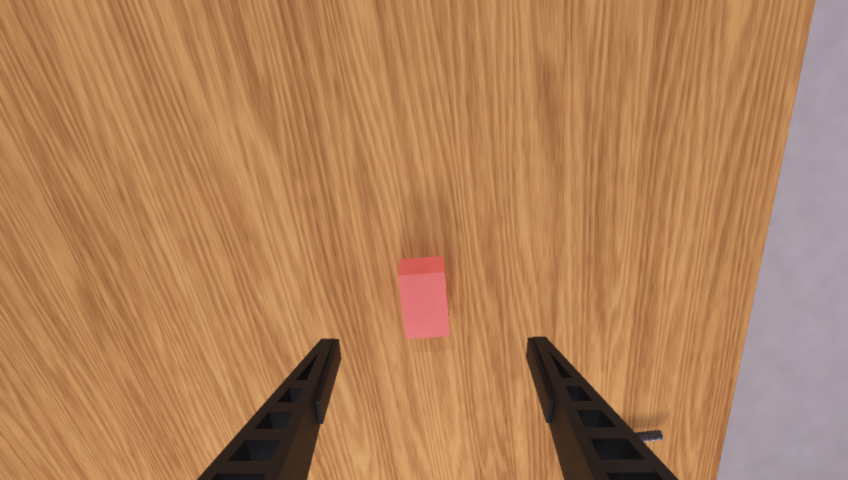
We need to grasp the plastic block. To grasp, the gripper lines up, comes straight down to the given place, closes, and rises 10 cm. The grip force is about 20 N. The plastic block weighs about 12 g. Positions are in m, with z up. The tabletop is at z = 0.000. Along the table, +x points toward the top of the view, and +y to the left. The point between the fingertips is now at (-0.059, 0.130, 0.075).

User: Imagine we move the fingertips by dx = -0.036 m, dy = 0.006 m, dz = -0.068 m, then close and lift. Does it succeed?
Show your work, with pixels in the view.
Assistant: Open fingertips: (358, 320) and (481, 319)
Their height above the table: 0.008 m
Way in: clear.
The fingers overlap it by 0.010 m from their tips.
Width at the pads: 0.021 m
Once gripped, the pads press on it head-on.
Weight: about 12 g
Center of mass: (424, 297), 0.015 m horizontally from the middle of where it's gripped
The pads can hold that.
Answer: Yes

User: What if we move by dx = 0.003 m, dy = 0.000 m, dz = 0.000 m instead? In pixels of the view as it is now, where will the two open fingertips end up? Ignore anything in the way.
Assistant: (339, 342) and (527, 340)

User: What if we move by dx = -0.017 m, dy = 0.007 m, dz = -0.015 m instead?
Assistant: (332, 358) and (495, 357)

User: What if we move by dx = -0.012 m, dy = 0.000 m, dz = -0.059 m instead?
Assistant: (365, 290) and (498, 289)

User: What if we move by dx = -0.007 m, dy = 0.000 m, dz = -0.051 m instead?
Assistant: (362, 289) and (502, 287)
